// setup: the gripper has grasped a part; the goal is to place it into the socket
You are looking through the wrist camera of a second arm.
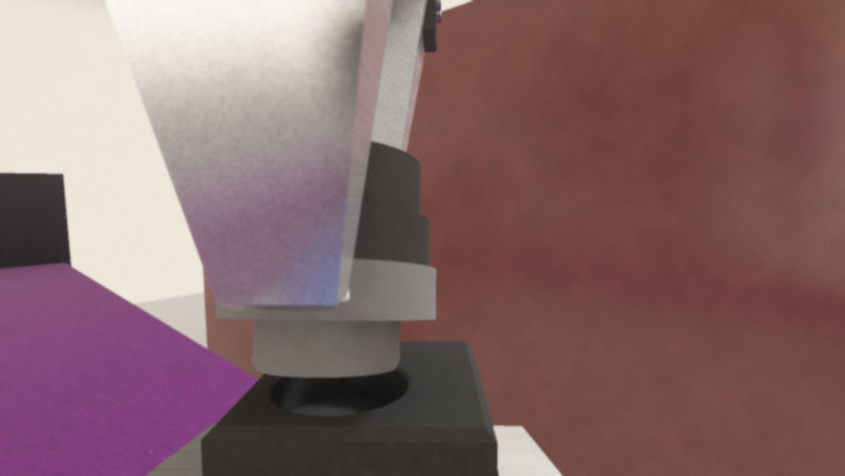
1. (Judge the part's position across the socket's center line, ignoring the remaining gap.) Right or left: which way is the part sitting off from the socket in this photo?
left

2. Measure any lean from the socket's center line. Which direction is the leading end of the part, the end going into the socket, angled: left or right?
left

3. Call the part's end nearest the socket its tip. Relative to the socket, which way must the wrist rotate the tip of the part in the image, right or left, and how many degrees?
Right, 3.3 degrees

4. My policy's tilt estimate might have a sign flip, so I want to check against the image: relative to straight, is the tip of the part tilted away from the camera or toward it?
The tip is tilted toward the camera.

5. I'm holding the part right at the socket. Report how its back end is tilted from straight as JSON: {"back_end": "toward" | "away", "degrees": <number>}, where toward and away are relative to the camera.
{"back_end": "away", "degrees": 13.1}

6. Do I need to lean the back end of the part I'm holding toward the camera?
Yes.

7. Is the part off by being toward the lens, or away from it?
Toward the lens, 7.4 mm.
